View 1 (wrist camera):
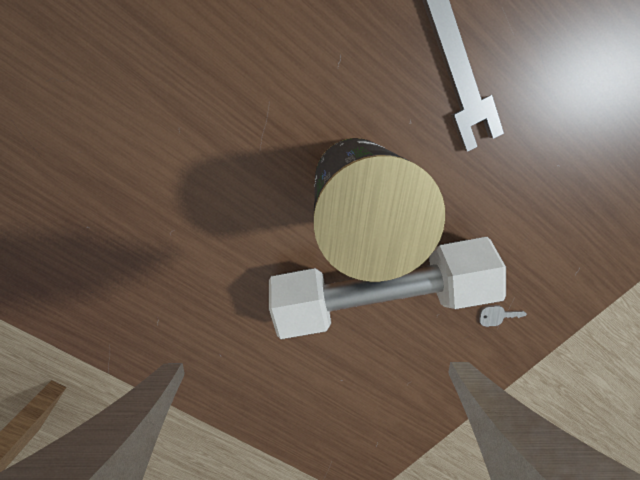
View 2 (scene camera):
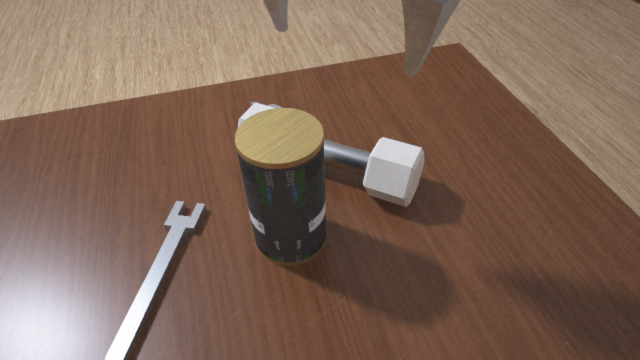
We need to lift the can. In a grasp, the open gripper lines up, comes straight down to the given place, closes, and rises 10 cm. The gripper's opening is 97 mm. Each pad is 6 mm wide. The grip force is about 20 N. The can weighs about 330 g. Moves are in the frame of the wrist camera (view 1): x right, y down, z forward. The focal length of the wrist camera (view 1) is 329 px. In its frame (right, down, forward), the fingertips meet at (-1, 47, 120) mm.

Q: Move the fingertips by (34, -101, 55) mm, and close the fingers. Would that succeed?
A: No

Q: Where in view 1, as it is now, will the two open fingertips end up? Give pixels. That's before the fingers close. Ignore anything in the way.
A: (290, 138) and (472, 138)

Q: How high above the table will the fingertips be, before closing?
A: 97 mm

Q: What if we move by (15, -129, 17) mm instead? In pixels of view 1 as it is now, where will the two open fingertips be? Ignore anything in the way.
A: (236, 40) and (470, 41)

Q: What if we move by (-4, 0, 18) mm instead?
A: (191, 352) and (422, 351)
